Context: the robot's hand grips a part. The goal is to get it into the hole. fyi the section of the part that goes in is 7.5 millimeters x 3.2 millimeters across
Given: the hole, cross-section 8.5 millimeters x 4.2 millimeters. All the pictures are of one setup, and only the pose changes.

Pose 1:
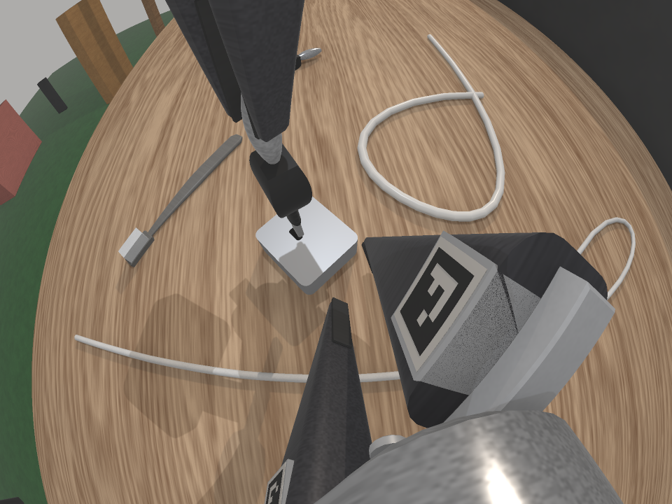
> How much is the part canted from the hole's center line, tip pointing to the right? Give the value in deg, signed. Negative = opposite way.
1
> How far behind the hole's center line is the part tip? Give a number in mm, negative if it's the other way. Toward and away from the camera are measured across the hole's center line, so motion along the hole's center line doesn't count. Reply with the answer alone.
-6
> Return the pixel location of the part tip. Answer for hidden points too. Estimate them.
(298, 230)
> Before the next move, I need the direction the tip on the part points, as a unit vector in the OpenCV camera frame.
[0.04, 0.37, 0.93]
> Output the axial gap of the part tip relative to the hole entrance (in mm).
13

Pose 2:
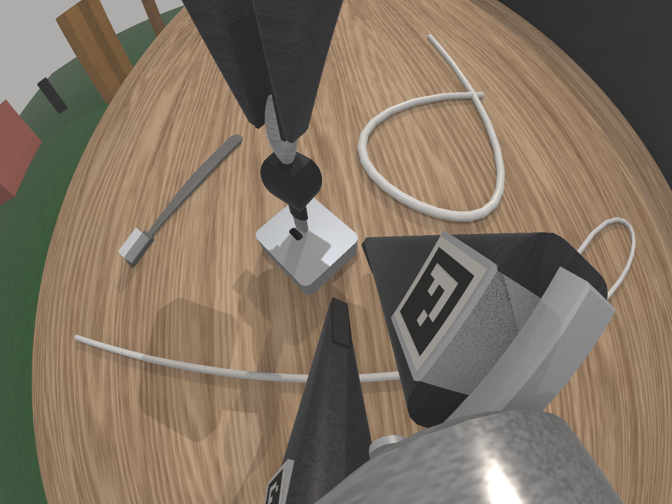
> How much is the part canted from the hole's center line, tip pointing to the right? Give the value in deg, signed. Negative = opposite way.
-2
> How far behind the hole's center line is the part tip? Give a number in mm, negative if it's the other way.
2
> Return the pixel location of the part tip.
(301, 228)
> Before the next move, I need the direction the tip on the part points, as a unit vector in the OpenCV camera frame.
[0.00, 0.41, 0.91]
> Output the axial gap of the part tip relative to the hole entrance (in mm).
1
